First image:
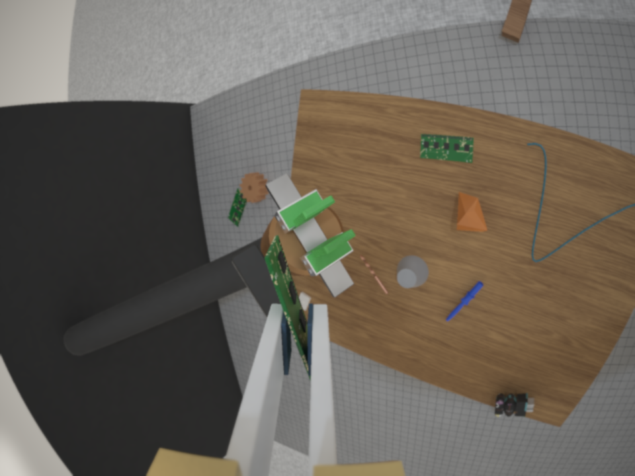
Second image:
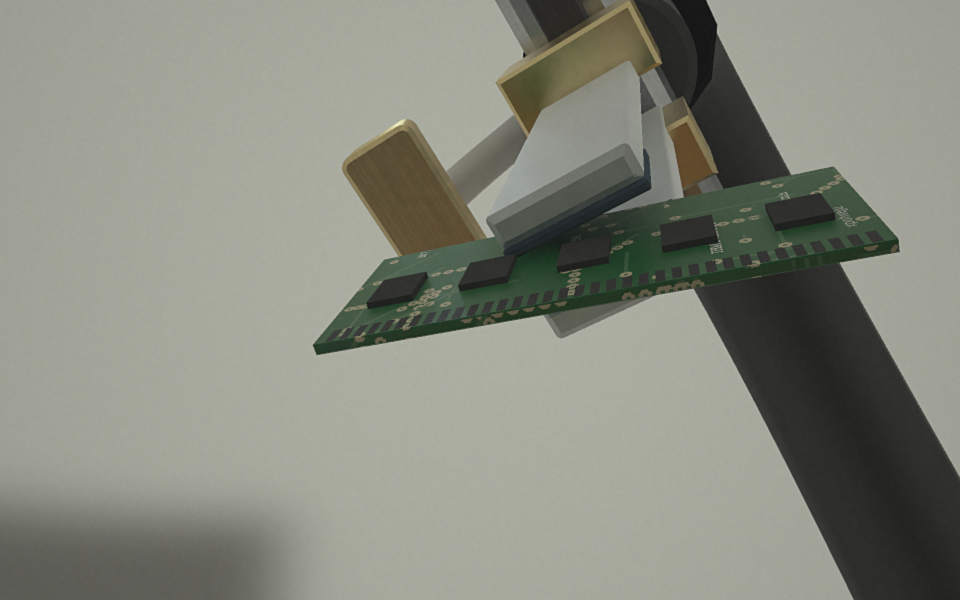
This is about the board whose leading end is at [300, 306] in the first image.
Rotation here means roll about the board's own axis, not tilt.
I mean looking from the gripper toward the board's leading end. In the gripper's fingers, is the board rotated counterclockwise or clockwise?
Counterclockwise

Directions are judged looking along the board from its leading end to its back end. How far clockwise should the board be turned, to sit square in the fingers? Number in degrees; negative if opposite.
-16.1

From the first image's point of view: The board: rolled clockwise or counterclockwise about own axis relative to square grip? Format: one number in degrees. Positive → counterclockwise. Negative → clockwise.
16.1
